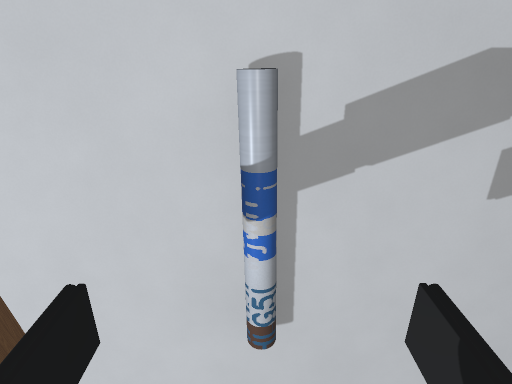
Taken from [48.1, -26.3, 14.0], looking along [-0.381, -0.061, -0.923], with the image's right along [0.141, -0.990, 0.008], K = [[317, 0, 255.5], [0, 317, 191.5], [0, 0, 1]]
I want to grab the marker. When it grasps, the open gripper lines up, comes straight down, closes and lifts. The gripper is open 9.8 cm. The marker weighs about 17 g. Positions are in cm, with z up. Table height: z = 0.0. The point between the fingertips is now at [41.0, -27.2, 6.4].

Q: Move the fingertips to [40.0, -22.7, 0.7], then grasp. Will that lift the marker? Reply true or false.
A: false

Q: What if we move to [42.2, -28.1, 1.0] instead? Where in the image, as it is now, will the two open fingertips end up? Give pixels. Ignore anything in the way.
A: [167, 206] and [382, 206]
